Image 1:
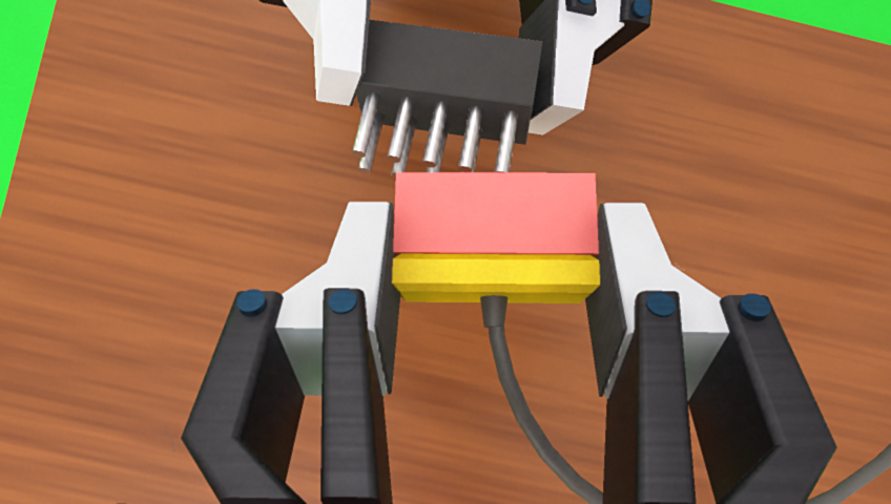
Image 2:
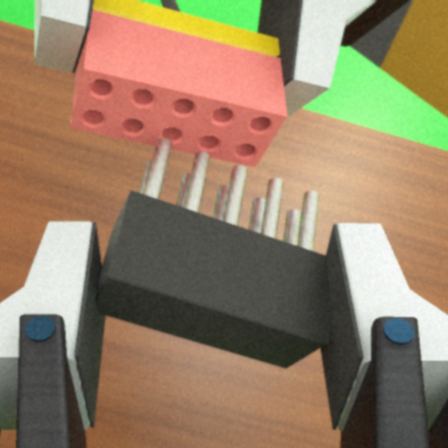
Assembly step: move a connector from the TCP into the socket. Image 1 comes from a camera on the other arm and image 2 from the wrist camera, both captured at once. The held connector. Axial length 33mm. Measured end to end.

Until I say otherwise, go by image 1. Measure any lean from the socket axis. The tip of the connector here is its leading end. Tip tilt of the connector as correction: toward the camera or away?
As correction, the tip should be tilted 7° away from the camera.
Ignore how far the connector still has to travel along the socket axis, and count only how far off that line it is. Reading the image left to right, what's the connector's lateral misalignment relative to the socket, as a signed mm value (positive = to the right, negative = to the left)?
-14 mm
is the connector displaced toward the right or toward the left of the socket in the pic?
toward the left
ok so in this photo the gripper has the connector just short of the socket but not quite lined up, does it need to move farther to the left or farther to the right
farther to the right
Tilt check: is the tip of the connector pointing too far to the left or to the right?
left
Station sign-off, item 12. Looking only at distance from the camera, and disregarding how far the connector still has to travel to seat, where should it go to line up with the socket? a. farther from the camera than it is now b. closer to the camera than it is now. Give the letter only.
b
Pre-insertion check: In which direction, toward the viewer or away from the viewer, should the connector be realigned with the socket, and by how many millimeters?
Toward the viewer, 7 mm
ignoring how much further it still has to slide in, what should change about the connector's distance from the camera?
make it closer
